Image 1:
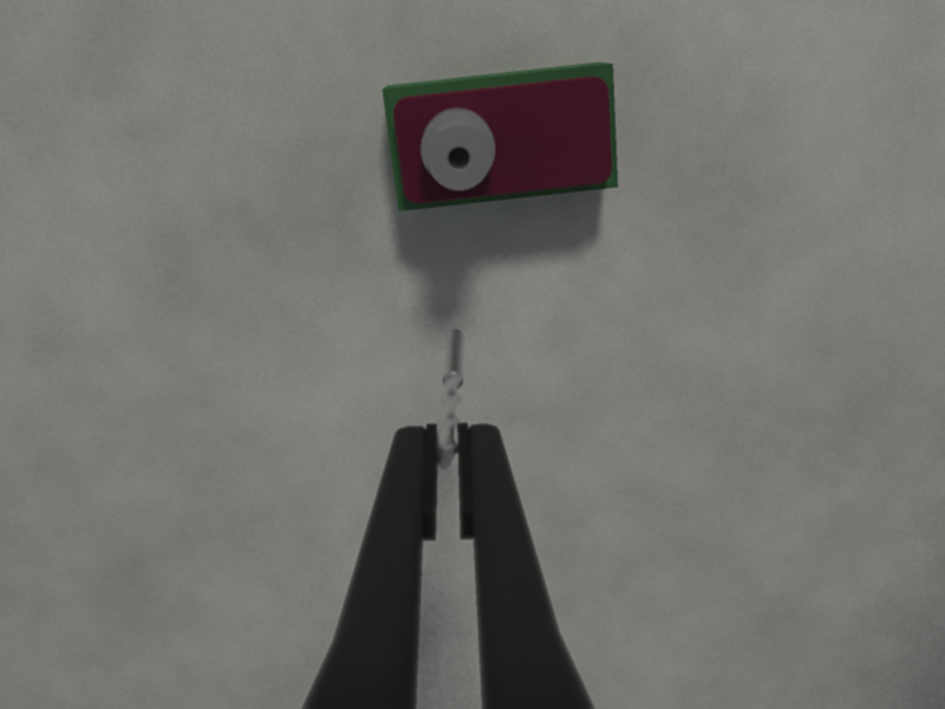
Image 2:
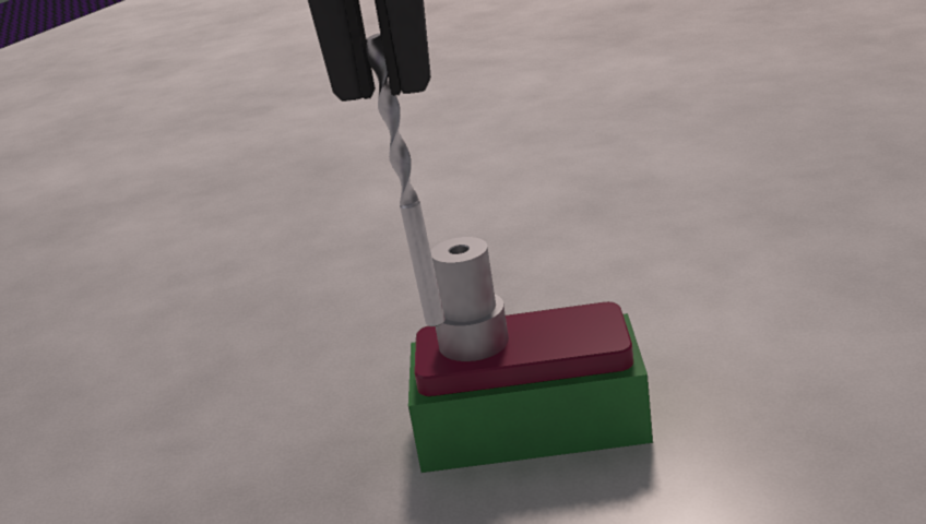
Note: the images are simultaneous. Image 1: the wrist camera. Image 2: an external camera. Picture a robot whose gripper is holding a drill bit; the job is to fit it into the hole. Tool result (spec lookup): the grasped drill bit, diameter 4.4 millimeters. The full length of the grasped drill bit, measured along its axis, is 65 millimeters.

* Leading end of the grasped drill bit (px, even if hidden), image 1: (456, 337)
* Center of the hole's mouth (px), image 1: (459, 158)
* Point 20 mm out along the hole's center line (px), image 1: (460, 170)
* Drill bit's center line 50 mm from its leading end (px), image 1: (449, 422)
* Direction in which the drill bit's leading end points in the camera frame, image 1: [0.01, -0.35, 0.94]
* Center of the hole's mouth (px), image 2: (458, 249)
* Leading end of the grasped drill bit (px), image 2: (435, 322)
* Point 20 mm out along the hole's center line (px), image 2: (447, 177)
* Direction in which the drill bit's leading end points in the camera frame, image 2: [0.18, 0.89, 0.43]
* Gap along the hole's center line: 3.0 mm
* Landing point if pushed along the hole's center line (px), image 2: (437, 334)
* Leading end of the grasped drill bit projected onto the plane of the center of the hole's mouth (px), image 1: (455, 333)

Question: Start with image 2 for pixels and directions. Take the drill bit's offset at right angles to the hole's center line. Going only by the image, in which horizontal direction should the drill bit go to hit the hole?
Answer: Rightward

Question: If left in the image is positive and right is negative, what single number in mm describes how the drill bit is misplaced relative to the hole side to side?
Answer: +8.3 mm

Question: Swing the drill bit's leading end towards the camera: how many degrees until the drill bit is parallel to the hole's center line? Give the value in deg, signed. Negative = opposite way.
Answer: 0

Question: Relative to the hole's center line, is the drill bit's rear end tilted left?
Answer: Yes

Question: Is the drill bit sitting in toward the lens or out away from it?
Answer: in

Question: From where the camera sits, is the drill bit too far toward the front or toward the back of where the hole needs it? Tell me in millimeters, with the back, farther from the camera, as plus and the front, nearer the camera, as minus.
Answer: -42.5 mm
